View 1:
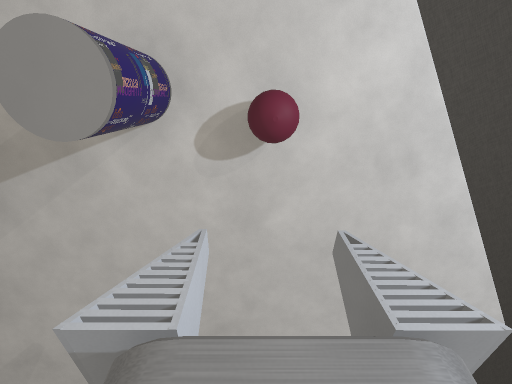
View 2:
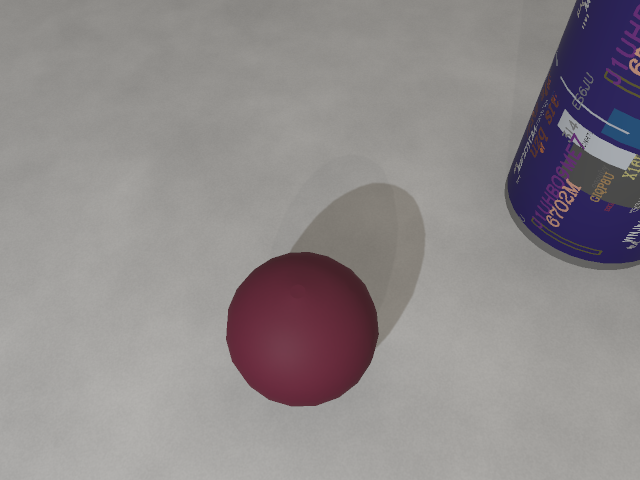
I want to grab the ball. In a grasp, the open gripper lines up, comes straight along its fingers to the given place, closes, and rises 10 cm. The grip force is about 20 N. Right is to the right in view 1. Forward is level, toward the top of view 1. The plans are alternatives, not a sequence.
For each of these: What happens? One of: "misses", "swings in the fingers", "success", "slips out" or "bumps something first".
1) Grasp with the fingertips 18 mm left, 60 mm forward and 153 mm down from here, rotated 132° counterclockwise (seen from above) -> bumps something first
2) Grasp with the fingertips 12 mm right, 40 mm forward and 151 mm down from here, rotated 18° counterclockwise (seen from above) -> success
